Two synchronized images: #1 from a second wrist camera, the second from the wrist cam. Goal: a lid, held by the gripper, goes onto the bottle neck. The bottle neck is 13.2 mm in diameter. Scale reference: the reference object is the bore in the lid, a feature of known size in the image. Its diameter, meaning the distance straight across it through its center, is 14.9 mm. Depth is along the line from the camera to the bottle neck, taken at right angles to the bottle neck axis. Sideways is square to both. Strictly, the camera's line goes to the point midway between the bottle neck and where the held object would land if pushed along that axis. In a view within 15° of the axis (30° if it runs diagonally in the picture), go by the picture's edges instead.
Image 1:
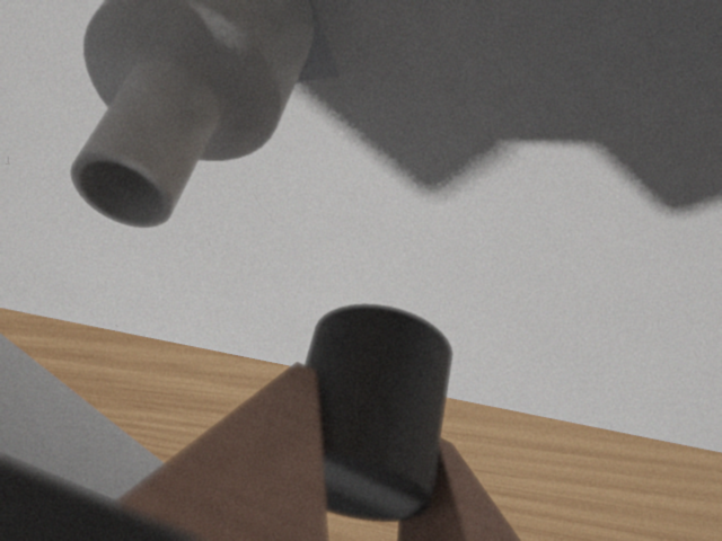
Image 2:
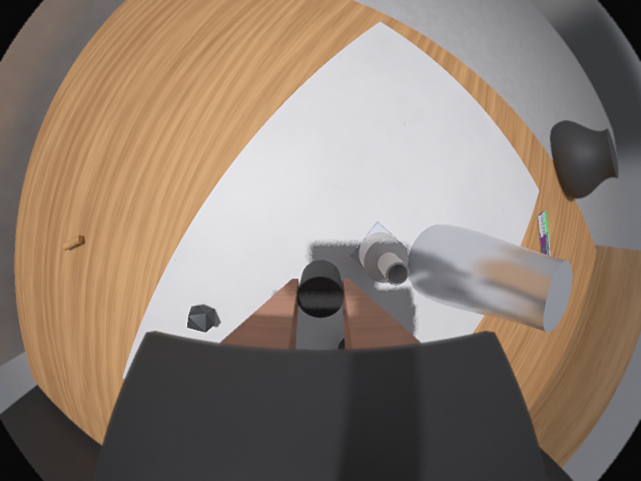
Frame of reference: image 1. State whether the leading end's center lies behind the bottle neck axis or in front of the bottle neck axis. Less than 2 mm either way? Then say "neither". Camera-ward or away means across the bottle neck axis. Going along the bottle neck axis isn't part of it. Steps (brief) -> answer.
Image 1: leading end at [383, 344], bottle neck at [121, 192]
Image 2: leading end at [321, 278], bottle neck at [397, 274]
Let g be the gap along the axis, d the offset away from image 1's camera, and s the offset to the right in image 1
s ≈ 38.9 mm
In image 1 it looks 1.2 mm out along the axis: 0.81 g + 0.57 d - 0.14 s = 1.2
In image 2 it looks -22.7 mm out along the axis: 0.48 g - 0.78 d - 0.4 s = -22.7
Solving: g = 1.2 mm, d = 9.9 mm
=> Behind
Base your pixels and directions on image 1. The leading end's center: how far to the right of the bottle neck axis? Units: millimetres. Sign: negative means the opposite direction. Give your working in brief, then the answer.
Leading end at [383, 344], bottle neck at [121, 192]
Gap along the axis ≈ 1.3 mm
Pushed straight on, it lands at [384, 336]
Its miss has a component of 296.2 px to the right
Scale that way ≈ 7.62 px/mm
Offset = 296.2 / 7.62 = 38.9 mm
=> 38.9
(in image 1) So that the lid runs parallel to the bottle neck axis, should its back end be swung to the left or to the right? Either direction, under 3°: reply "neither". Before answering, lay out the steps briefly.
Leading end at [383, 344]
20 mm back along its center line: [354, 479]
If it were straight, that would be at [351, 478]
The difference has a component of 2.7 px to the right
At about 7.95 px/mm, that's 2.7 / 7.95 = 0.3 mm
Its back end leans asin(0.3 / 20) = 1° that way, so its leading end points to the left
=> neither
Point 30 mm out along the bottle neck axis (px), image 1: [1, 403]
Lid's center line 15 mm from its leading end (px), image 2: [320, 291]
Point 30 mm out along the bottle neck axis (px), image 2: [419, 300]
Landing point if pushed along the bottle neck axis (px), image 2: [321, 277]
